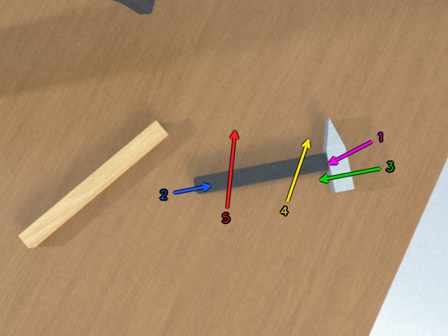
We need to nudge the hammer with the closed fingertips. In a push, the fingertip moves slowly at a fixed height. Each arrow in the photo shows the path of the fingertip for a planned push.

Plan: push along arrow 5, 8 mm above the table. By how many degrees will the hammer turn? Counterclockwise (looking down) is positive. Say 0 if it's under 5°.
-37
